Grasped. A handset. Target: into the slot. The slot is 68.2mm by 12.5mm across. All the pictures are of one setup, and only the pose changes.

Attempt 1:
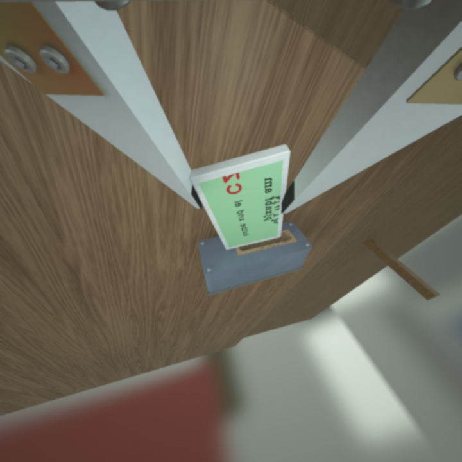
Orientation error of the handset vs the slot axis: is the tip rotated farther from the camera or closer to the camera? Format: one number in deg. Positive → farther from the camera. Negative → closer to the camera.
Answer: 16

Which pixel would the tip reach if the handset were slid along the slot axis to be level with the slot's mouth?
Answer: (251, 245)

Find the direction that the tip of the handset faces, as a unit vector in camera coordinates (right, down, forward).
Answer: [0.20, 0.51, 0.83]

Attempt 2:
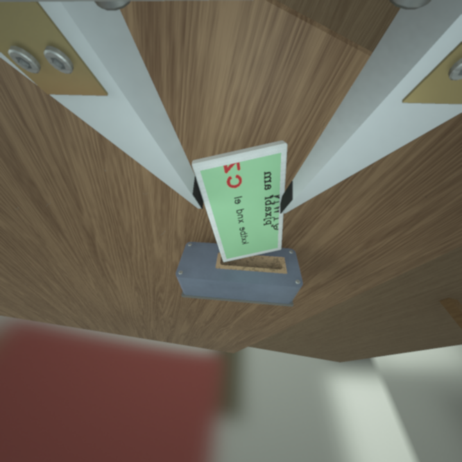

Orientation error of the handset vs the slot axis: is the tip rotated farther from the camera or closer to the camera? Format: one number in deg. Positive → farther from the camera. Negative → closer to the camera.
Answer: 0

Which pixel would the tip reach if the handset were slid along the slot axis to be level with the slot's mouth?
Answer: (250, 257)

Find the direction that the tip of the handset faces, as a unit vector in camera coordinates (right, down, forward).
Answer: [0.17, 0.72, 0.67]

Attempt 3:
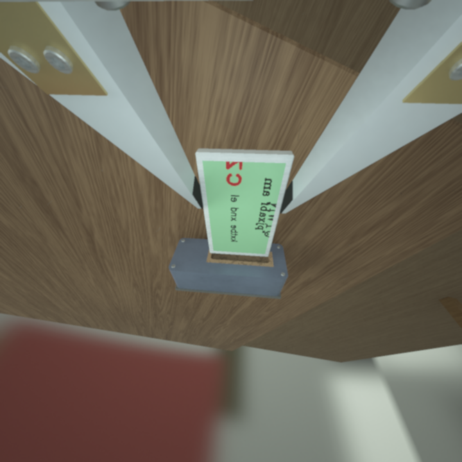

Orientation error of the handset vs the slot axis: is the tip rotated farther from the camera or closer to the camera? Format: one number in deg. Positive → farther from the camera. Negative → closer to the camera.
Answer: 0

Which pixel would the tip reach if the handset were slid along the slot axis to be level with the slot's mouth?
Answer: (238, 258)

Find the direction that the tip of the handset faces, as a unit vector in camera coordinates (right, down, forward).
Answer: [0.00, 0.71, 0.70]
